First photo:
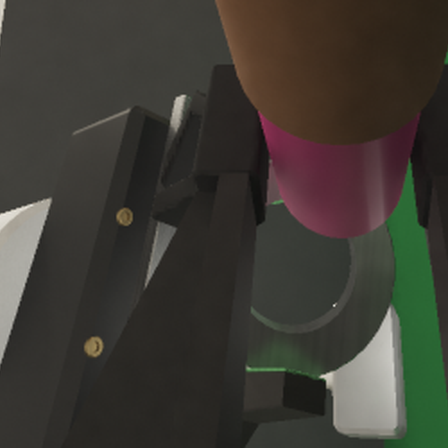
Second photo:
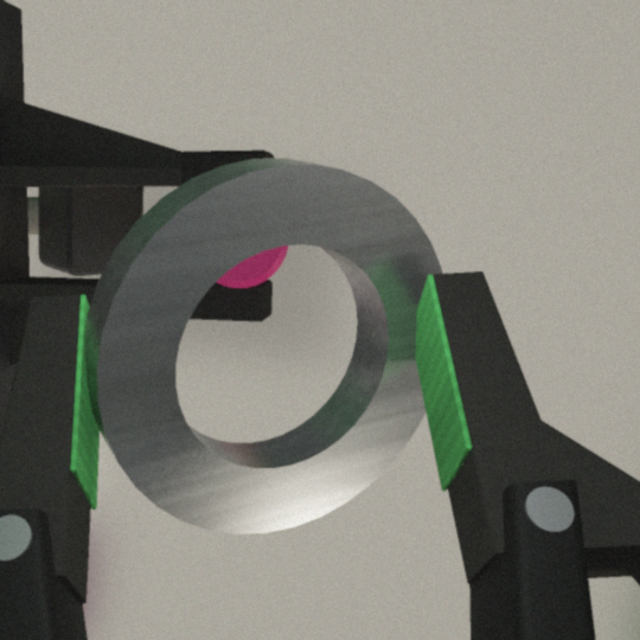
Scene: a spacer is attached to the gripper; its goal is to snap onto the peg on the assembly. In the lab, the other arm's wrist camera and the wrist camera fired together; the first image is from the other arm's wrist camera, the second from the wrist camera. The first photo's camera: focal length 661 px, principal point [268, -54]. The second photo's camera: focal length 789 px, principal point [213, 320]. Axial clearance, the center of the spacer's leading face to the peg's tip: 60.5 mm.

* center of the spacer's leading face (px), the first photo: [295, 263]
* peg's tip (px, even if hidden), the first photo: [339, 174]
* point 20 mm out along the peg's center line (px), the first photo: [340, 208]
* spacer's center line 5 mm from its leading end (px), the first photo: [293, 260]
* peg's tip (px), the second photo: [240, 239]
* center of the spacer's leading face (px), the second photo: [261, 341]
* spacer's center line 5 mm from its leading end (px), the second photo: [277, 353]
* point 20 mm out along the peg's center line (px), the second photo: [249, 244]
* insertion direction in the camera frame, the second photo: [-0.05, -0.14, 0.99]
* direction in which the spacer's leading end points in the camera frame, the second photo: [-0.37, -0.28, 0.89]
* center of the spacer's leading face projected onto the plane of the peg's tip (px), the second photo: [230, 291]
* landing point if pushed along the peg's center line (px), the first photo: [273, 185]
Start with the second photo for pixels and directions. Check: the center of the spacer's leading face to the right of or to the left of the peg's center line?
left
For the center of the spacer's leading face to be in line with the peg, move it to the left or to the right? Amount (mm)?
right, 2.0 mm
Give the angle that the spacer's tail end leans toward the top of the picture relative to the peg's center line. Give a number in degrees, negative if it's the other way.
-9
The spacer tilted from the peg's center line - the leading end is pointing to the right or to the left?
left
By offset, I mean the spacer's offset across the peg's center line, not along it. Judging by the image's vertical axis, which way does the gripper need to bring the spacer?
Up
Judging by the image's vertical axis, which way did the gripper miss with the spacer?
Down
